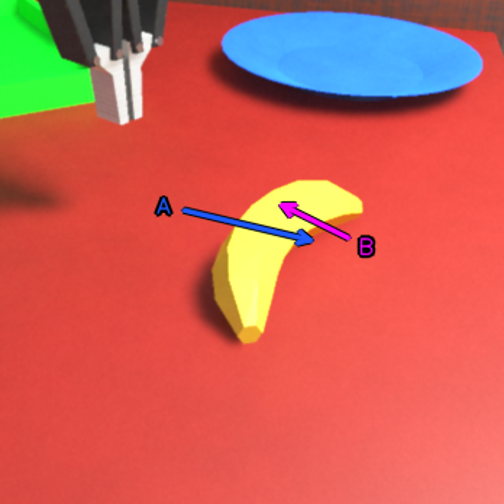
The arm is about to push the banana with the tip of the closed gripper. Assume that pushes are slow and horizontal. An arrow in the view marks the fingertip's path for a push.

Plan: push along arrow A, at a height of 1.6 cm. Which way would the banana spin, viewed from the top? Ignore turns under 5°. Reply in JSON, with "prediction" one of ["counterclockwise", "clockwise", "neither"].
{"prediction": "clockwise"}
